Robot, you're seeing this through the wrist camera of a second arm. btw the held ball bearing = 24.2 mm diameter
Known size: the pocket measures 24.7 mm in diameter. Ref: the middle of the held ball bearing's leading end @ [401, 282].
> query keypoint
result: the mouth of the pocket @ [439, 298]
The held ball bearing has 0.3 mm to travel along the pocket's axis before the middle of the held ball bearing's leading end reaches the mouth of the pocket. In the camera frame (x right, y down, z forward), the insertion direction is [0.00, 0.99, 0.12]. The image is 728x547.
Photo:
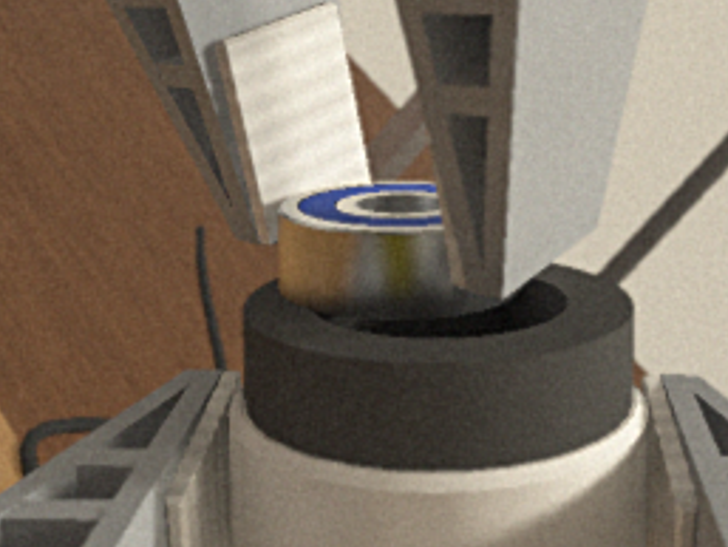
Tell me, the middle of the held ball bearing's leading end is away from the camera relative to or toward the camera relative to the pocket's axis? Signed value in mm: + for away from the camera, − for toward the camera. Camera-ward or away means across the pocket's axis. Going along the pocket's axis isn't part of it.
5

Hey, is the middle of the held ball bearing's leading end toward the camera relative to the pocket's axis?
No

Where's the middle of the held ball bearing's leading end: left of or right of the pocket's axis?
Left

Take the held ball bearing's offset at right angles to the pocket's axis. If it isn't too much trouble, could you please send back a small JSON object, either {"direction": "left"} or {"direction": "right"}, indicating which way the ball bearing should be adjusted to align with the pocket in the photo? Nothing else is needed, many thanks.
{"direction": "right"}

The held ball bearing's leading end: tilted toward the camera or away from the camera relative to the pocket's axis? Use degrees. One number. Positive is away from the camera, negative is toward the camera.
1
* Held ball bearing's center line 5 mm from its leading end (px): [401, 233]
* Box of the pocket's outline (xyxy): [309, 267, 568, 338]
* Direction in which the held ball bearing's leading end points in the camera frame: [-0.01, 0.99, 0.13]
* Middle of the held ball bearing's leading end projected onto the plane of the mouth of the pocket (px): [401, 285]
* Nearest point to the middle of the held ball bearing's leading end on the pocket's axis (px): [439, 295]
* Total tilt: 1°
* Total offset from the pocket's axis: 6 mm
